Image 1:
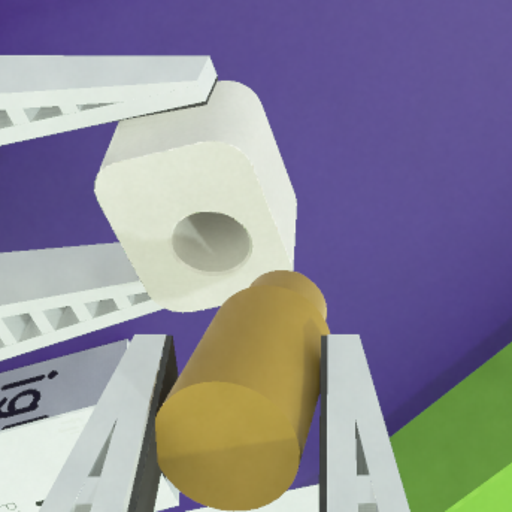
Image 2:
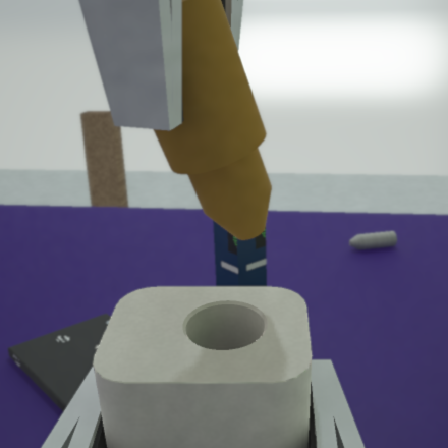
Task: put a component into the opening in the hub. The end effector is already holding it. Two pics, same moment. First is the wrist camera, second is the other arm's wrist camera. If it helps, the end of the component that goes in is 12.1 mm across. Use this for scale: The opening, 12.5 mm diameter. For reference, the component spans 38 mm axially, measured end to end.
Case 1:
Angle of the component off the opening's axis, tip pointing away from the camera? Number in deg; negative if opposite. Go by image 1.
15
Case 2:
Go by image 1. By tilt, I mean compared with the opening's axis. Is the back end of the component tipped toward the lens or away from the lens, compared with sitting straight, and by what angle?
Toward the lens, 15°
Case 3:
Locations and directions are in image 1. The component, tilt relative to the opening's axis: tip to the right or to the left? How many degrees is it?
right, 11°
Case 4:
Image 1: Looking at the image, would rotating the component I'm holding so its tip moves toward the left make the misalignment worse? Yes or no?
No
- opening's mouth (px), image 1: (210, 244)
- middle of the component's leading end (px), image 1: (294, 287)
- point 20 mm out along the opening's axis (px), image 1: (193, 337)
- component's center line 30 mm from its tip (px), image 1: (244, 403)
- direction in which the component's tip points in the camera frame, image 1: [0.13, -0.29, 0.95]
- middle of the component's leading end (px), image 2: (250, 231)
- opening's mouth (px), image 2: (225, 323)
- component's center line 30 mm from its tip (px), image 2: (183, 61)
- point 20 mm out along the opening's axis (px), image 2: (220, 207)
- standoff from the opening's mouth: 10 mm
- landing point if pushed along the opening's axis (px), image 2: (251, 280)
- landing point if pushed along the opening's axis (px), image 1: (296, 245)
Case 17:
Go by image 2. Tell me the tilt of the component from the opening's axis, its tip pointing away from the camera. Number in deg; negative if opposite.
3
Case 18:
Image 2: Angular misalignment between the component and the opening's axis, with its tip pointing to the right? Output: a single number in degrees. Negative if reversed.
18
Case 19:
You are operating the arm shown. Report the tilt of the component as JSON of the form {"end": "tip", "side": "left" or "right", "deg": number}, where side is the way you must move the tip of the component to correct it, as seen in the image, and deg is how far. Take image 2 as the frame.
{"end": "tip", "side": "left", "deg": 18}
